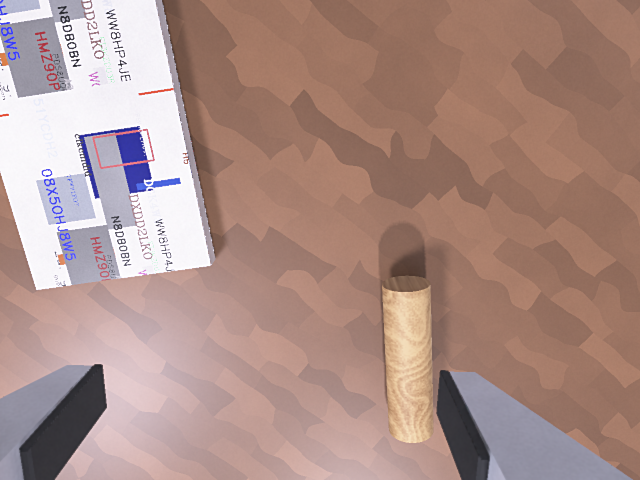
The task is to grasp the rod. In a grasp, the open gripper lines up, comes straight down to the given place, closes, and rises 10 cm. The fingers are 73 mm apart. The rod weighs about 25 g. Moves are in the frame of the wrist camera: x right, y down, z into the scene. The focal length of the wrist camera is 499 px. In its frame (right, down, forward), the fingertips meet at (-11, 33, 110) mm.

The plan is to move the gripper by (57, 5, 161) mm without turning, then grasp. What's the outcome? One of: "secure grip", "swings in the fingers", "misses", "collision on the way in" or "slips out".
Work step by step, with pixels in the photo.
Open fingertips: (337, 308) and (471, 311)
Their height above the table: 5 mm
Way in: clear.
The fingers overlap it by 20 mm from their tips.
Width at the pads: 25 mm
Once gripped, the pads press on it about 5° from head-on.
Weight: about 25 g
Center of mass: (408, 359), 25 mm horizontally from the middle of where it's gripped
The pads can hold that.
Answer: secure grip

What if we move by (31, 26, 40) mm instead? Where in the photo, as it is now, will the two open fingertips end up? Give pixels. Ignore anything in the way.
(267, 434) and (510, 438)

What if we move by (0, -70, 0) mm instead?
(105, 69) and (437, 75)
